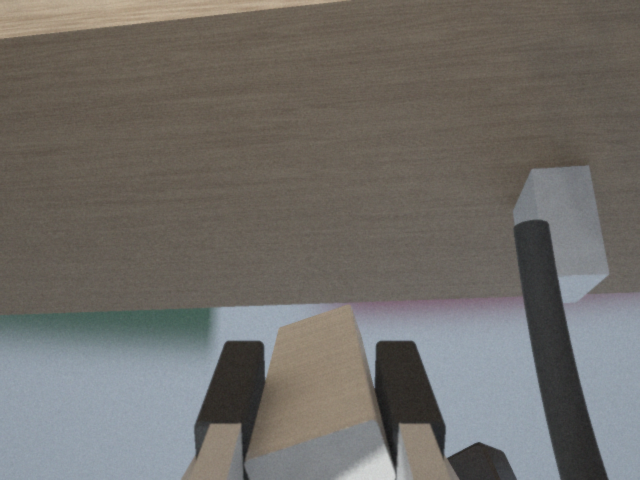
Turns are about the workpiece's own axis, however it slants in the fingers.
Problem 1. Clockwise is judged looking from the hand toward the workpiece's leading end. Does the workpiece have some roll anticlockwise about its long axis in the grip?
Yes
